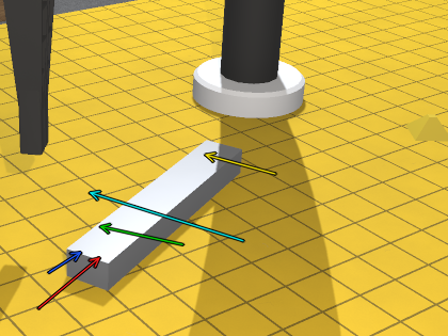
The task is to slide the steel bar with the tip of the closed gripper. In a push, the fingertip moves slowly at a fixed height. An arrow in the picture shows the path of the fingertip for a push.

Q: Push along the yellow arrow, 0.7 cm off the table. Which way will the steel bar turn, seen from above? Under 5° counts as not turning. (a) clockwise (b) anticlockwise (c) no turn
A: b
